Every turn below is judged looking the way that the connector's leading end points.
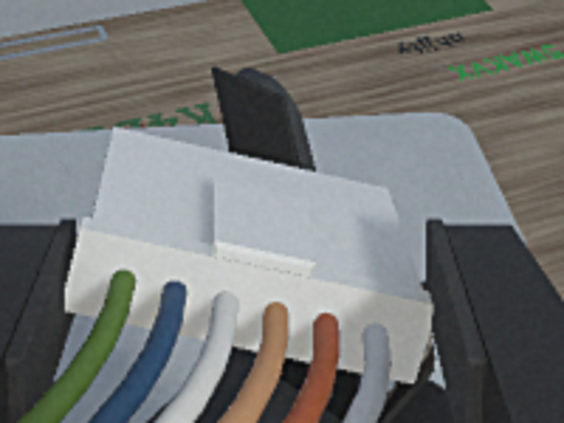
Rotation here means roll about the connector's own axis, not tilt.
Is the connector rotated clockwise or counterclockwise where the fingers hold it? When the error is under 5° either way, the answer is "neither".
clockwise
